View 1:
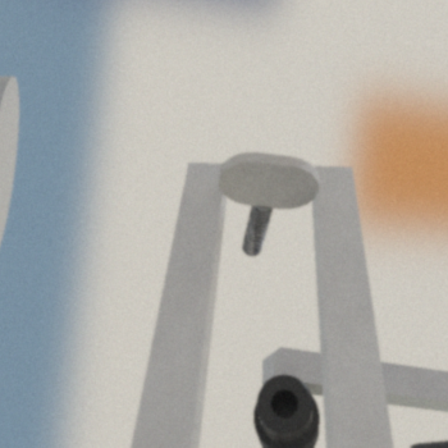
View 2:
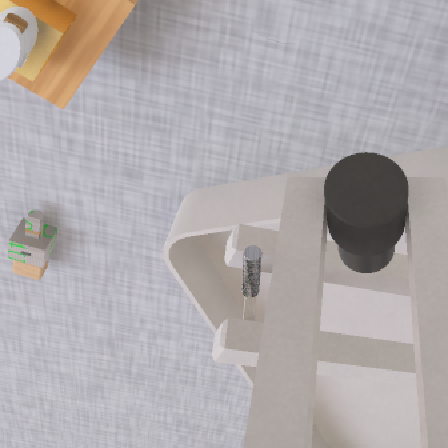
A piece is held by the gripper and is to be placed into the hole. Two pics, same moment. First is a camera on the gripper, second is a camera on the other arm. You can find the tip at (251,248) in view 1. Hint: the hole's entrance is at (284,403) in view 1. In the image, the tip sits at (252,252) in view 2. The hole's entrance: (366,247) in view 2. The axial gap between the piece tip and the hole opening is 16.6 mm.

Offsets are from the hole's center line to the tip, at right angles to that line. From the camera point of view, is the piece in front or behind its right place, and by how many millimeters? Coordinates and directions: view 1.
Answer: Behind, 25.2 mm
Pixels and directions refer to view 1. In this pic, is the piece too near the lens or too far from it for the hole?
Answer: Too far
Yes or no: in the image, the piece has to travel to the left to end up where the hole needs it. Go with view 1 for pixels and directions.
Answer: No
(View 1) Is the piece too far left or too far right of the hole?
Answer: left
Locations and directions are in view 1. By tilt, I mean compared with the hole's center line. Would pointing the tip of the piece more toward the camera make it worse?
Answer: Yes
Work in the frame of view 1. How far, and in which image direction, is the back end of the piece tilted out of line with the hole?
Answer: 13° to the right
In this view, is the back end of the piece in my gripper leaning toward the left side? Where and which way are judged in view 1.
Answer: No
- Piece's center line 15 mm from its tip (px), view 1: (263,202)
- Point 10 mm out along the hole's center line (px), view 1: (282,390)
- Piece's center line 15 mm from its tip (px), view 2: (250,290)
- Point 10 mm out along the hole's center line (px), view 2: (366,267)
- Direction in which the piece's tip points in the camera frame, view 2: [0.15, -0.71, -0.69]
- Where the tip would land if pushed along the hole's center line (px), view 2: (241,218)
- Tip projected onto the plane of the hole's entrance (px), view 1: (257,280)
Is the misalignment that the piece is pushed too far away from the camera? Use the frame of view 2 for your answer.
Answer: Yes
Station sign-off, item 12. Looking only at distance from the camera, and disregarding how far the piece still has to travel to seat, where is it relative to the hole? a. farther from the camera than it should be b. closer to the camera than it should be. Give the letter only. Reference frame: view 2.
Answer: a
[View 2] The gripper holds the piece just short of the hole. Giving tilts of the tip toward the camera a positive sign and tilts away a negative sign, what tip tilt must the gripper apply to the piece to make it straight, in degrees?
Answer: +10°
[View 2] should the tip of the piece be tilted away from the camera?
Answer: no
